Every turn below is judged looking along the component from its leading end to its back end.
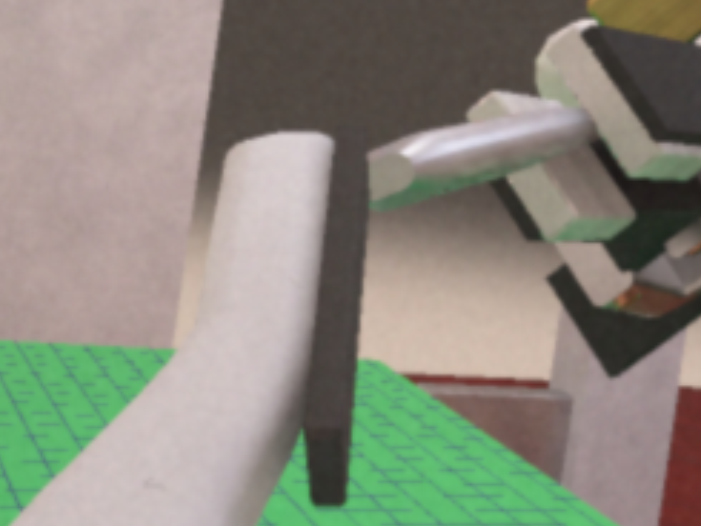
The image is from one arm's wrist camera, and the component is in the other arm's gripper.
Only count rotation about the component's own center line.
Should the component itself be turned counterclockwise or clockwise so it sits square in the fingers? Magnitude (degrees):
16° counterclockwise
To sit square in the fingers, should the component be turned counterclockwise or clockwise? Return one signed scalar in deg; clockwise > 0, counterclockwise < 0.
-16
